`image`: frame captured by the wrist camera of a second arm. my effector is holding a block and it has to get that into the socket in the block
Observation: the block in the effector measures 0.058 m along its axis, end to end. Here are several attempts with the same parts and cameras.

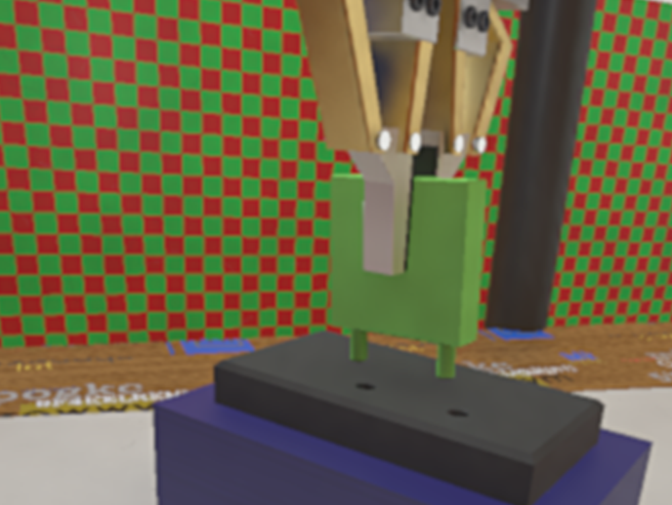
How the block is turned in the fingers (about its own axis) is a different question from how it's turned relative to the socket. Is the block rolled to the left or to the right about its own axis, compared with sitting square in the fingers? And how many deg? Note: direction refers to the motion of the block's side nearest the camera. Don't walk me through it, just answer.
0 degrees

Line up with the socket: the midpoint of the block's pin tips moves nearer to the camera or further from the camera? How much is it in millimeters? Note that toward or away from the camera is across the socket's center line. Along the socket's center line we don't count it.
nearer, 16.8 mm

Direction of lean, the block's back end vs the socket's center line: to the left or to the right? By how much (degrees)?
left, 3 degrees

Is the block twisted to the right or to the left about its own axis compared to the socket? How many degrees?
0 degrees
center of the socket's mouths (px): (410, 399)
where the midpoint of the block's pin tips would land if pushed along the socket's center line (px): (399, 379)

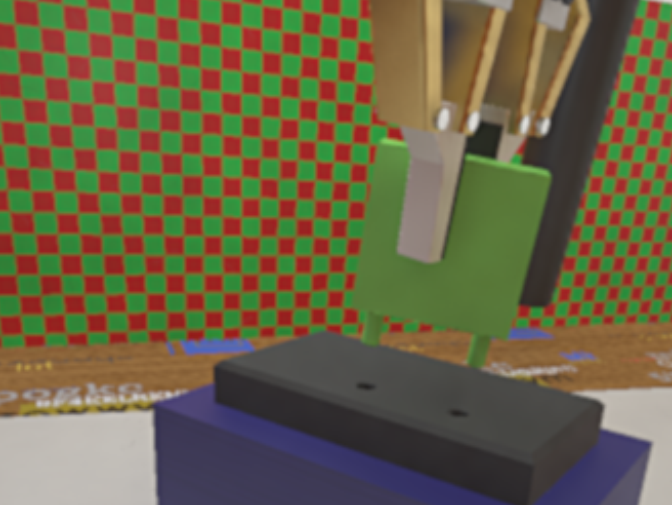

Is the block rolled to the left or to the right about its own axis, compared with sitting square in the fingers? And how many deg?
right, 27 degrees

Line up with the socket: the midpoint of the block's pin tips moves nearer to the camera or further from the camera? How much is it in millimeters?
nearer, 8.0 mm

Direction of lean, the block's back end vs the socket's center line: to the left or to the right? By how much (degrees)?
right, 6 degrees

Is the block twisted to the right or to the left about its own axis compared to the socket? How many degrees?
right, 27 degrees
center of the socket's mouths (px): (410, 399)
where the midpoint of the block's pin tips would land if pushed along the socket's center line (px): (419, 390)

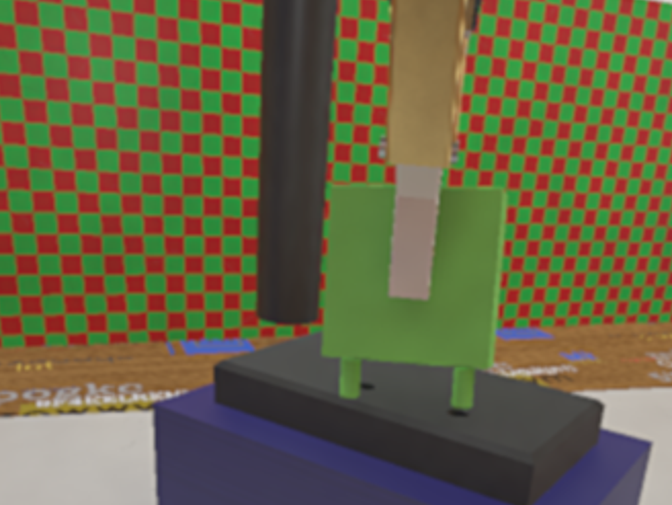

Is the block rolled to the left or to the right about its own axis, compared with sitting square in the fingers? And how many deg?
left, 11 degrees

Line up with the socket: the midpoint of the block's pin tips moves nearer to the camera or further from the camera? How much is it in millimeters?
further, 13.4 mm

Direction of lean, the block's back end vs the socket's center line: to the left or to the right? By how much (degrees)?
left, 1 degree

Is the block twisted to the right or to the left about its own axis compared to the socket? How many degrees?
right, 17 degrees
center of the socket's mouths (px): (410, 399)
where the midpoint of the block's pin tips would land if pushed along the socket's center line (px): (403, 414)

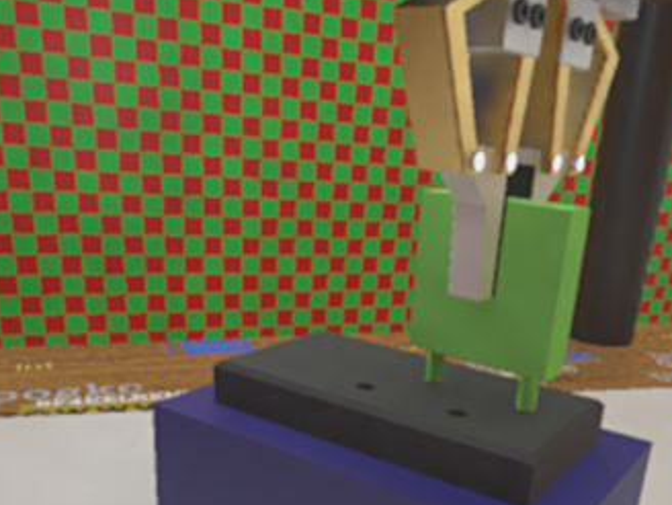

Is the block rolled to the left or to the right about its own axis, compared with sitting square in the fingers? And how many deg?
right, 1 degree

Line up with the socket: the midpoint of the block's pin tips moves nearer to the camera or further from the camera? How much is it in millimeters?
nearer, 6.7 mm

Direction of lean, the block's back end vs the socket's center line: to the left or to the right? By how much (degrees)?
0 degrees

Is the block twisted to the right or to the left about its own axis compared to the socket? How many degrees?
left, 5 degrees
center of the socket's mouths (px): (410, 399)
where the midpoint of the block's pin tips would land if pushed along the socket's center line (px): (477, 398)

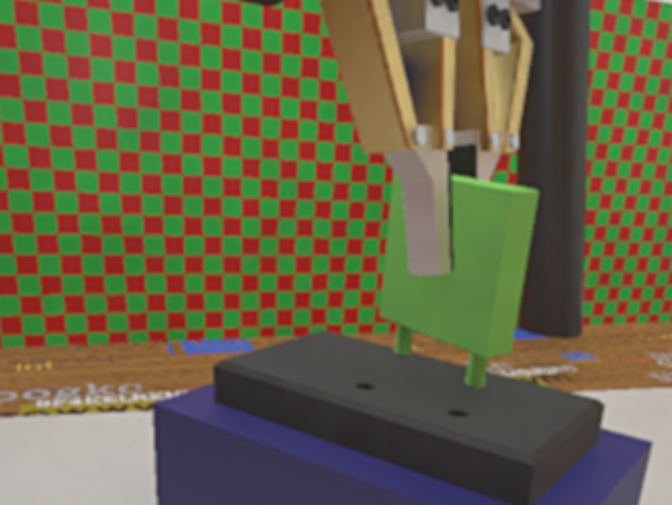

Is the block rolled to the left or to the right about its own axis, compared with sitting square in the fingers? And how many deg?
left, 16 degrees

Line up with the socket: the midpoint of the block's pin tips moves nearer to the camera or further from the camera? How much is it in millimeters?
nearer, 16.3 mm

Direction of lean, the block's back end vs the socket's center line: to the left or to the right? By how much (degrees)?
right, 2 degrees

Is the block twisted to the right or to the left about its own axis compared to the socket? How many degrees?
left, 16 degrees
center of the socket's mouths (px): (410, 399)
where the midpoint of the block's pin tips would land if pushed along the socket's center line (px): (435, 383)

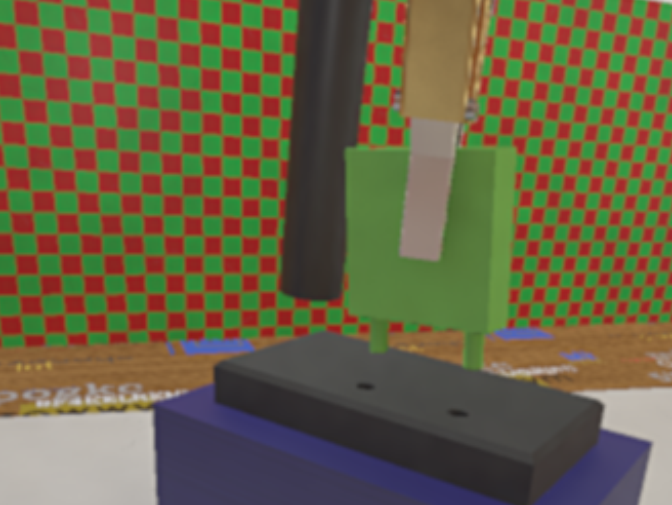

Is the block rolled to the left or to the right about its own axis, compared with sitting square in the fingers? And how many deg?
left, 28 degrees

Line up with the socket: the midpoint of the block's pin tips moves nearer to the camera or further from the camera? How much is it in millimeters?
further, 1.1 mm

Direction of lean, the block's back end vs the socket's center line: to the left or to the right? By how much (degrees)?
left, 4 degrees

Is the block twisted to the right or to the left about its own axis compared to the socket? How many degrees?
left, 3 degrees
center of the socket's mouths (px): (410, 399)
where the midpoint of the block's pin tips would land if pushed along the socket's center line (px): (419, 401)

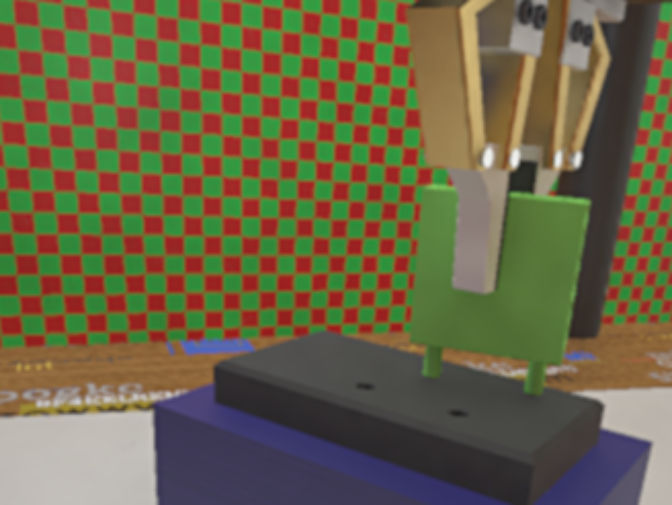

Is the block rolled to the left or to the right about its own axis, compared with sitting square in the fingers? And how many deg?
right, 17 degrees

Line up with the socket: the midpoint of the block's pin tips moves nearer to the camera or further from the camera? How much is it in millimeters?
nearer, 15.0 mm

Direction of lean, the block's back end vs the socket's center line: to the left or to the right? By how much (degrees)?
0 degrees

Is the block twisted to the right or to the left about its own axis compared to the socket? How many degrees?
right, 15 degrees
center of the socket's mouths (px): (410, 399)
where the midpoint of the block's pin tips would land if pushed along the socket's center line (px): (480, 390)

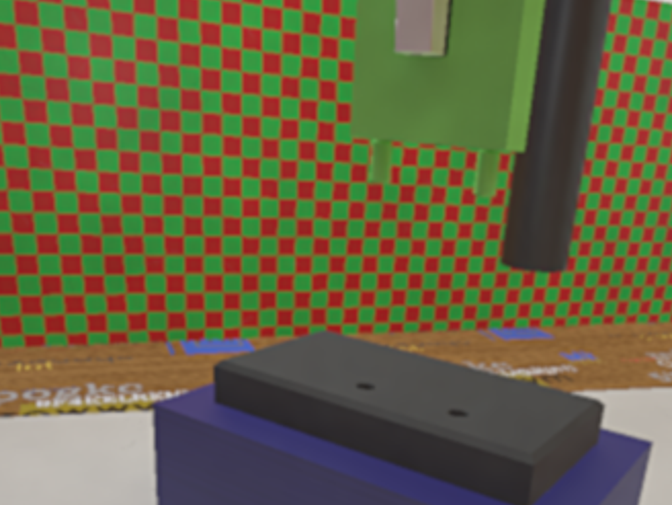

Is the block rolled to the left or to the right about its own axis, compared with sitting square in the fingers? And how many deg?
0 degrees

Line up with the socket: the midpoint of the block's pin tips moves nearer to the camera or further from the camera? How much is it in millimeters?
0.0 mm

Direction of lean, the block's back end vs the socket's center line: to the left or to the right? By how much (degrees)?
0 degrees

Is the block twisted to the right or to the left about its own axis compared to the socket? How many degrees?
0 degrees
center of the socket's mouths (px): (410, 399)
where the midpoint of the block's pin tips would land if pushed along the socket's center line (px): (410, 399)
